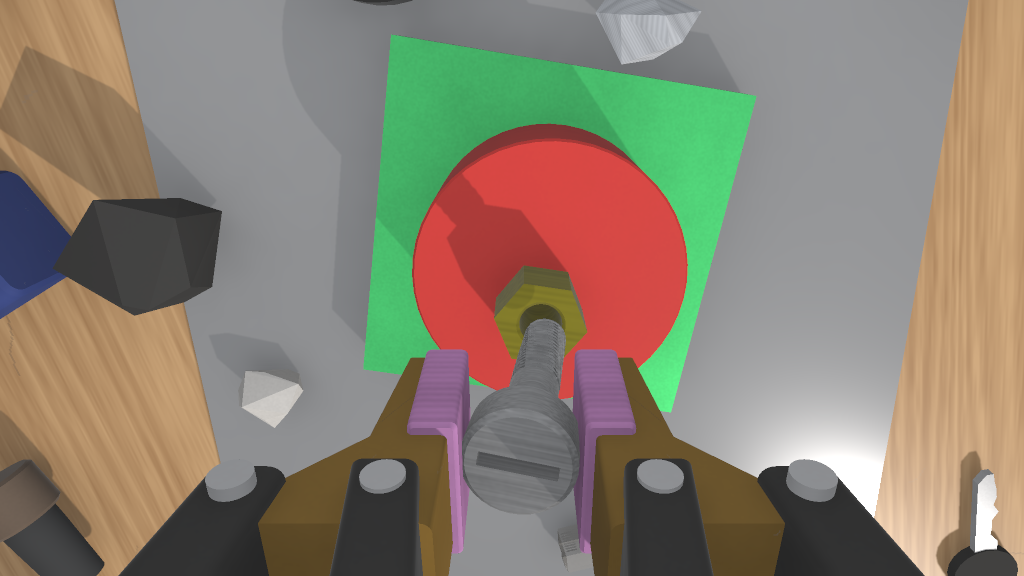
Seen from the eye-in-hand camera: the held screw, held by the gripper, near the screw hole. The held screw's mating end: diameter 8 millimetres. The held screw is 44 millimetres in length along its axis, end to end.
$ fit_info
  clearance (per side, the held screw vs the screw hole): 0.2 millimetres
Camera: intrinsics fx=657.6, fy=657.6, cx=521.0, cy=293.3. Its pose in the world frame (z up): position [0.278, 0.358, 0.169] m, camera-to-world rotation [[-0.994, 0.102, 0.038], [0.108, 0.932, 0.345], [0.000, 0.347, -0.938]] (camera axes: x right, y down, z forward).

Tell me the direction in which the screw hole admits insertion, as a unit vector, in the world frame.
[0.00, 0.00, -1.00]
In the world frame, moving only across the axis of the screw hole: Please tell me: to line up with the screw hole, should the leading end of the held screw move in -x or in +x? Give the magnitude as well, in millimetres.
0.6 mm +x
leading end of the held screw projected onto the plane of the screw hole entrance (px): (544, 325)
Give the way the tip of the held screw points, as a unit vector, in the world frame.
[-0.11, 0.06, -0.99]
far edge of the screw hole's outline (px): (542, 344)
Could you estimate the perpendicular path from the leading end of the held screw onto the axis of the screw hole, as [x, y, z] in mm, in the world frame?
[0.6, -0.1, 0.0]
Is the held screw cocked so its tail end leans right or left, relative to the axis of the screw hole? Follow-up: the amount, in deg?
6 deg left
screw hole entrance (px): (540, 325)
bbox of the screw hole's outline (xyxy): [519, 305, 562, 344]
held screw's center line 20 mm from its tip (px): (535, 383)
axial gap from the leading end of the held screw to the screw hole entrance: 5.9 mm
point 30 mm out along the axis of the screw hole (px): (546, 402)
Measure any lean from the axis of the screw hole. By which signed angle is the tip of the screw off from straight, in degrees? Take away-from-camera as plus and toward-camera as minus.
+3°
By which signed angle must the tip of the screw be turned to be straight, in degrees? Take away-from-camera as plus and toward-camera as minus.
-3°
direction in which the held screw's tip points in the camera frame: [0.11, -0.30, 0.95]
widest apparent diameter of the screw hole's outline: 43 px
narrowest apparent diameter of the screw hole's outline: 39 px
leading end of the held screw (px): (545, 337)
